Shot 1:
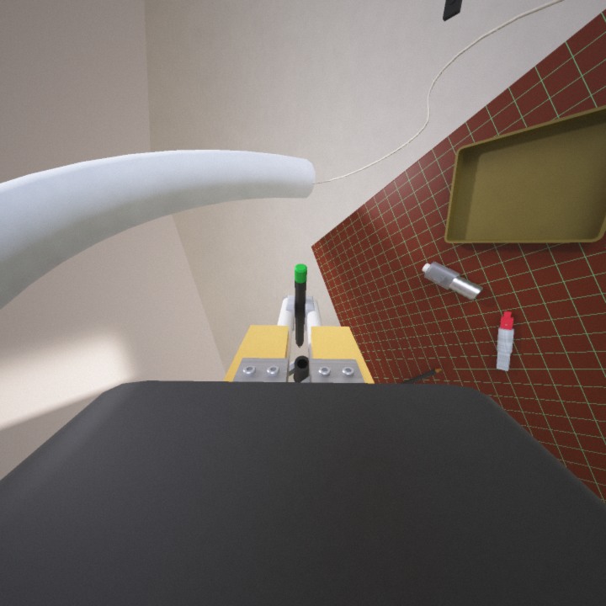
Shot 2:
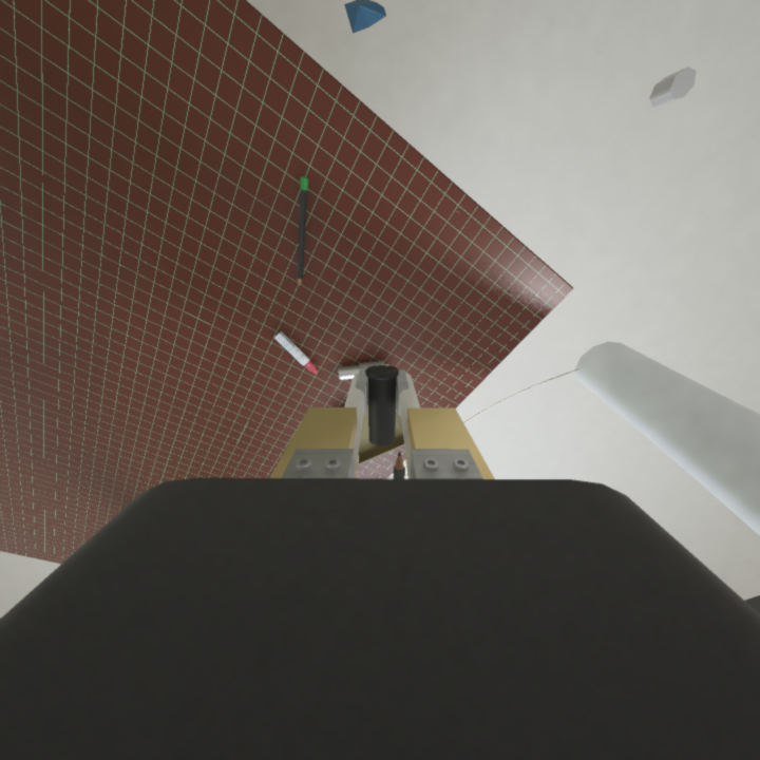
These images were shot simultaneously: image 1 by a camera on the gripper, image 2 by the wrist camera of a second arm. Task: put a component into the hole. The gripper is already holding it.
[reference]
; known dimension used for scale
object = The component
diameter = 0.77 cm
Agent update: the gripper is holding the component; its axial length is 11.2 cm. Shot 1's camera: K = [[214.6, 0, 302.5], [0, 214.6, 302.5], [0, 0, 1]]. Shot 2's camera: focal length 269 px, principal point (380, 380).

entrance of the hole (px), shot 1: (302, 363)
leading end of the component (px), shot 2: (399, 451)
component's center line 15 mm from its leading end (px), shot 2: (399, 472)
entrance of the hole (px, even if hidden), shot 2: (382, 439)
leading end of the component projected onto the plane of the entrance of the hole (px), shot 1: (299, 352)

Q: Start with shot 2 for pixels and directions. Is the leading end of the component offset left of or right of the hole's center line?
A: right

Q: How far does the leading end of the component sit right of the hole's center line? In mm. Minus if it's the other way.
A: 11
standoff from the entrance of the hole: 11 mm
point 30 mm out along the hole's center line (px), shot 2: (382, 481)
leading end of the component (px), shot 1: (299, 347)

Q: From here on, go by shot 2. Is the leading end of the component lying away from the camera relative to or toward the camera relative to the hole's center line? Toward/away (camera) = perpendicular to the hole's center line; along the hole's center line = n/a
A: away

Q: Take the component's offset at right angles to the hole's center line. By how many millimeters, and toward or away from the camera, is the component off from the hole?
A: 5 mm away from the camera.
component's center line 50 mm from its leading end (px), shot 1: (299, 321)
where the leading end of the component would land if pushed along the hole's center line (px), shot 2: (399, 436)
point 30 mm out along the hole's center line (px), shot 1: (302, 350)

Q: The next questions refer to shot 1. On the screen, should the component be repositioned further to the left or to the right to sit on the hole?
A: It should be repositioned further to the right.
